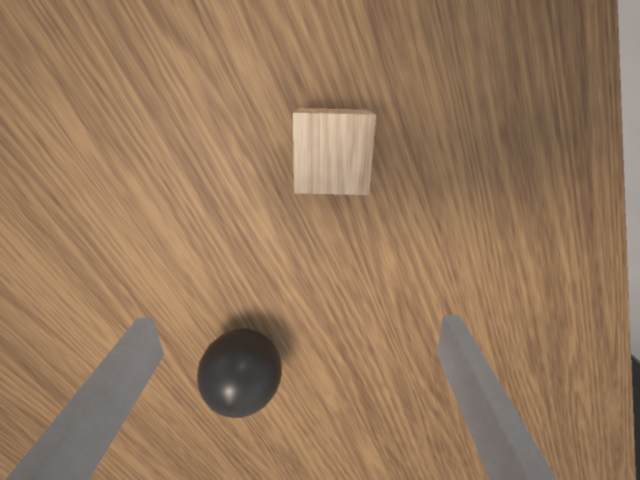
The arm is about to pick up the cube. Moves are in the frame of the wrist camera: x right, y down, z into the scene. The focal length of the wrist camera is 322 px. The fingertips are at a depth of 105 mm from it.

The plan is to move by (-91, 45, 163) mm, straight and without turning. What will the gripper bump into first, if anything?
The ball

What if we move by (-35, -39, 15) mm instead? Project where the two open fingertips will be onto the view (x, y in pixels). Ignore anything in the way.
(89, 220) and (329, 216)

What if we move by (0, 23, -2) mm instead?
(158, 407) and (440, 407)

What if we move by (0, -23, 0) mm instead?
(161, 265) and (438, 262)

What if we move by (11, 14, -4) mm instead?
(188, 383) and (477, 382)

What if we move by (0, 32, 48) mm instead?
(210, 372) and (401, 371)

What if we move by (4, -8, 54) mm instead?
(222, 287) and (406, 285)

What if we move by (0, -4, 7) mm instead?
(170, 316) and (431, 314)

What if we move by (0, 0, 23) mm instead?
(189, 317) and (417, 316)
